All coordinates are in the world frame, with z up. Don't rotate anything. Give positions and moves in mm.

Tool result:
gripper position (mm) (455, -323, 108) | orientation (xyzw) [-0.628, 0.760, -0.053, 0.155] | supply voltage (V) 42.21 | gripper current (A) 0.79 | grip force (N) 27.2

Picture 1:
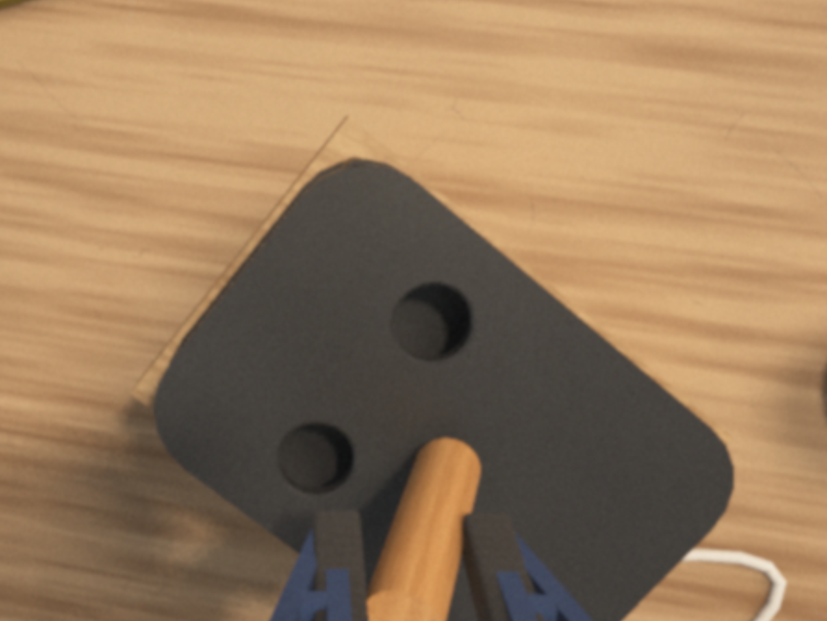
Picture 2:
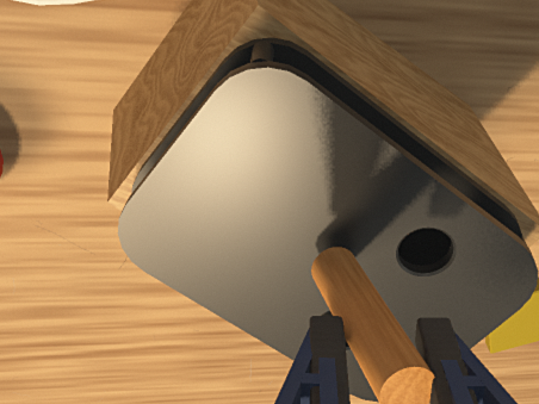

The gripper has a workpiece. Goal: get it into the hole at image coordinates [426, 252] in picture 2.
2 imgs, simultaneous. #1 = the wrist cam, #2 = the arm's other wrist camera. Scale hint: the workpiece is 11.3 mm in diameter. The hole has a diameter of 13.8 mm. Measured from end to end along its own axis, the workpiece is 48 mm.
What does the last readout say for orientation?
[-0.628, 0.760, -0.053, 0.155]
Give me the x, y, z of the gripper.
(455, -323, 108)
